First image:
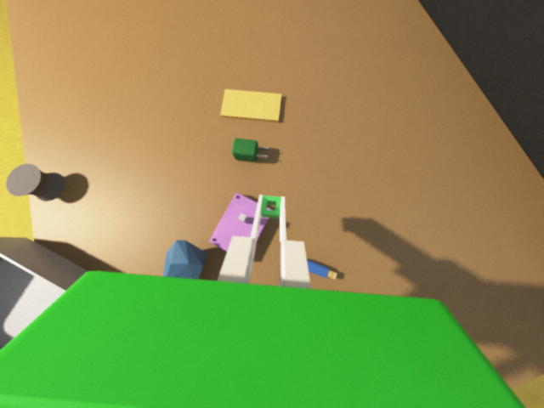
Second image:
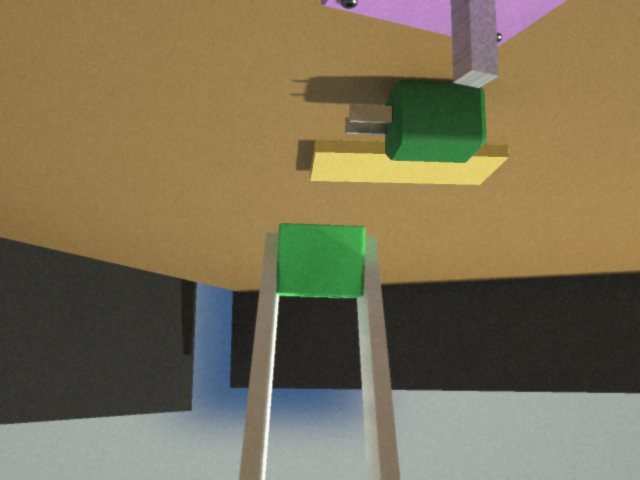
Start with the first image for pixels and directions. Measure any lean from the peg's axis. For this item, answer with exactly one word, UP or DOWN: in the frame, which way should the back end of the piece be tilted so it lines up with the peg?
DOWN
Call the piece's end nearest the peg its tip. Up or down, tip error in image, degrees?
Down 5°
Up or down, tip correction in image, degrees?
Up 5°
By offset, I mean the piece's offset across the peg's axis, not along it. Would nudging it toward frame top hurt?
Yes
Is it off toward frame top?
Yes
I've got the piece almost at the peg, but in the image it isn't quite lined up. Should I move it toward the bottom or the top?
bottom
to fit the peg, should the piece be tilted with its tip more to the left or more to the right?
right
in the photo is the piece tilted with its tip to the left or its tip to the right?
left
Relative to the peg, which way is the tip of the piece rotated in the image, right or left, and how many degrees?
Left, 2 degrees
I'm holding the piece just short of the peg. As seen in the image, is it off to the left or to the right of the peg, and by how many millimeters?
To the right, 35.7 mm
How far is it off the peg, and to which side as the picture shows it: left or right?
35.7 mm to the right
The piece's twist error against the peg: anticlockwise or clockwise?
The twist error is anticlockwise.
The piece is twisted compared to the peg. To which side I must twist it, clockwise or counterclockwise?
Clockwise
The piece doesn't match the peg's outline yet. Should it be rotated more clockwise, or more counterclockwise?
It should be rotated more clockwise.
